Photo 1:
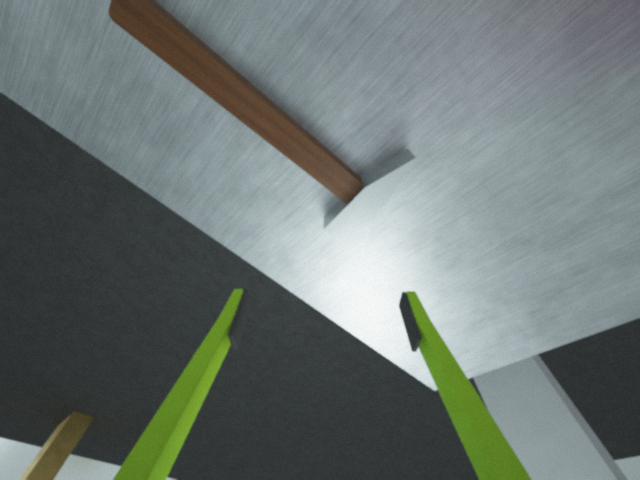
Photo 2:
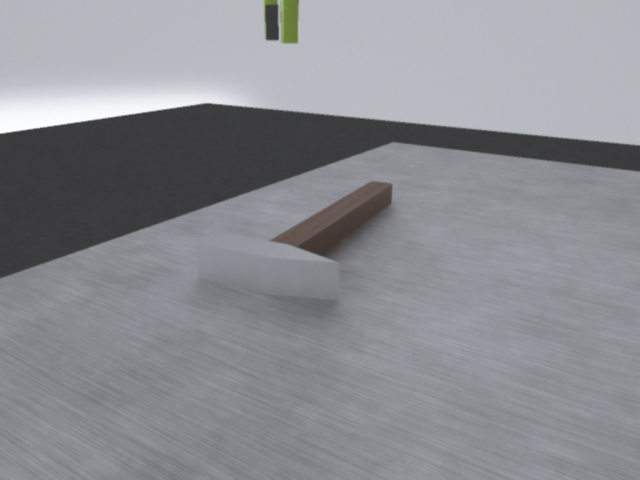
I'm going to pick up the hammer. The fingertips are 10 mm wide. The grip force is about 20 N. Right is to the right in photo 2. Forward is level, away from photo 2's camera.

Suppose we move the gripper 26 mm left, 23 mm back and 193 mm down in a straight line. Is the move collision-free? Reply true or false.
false
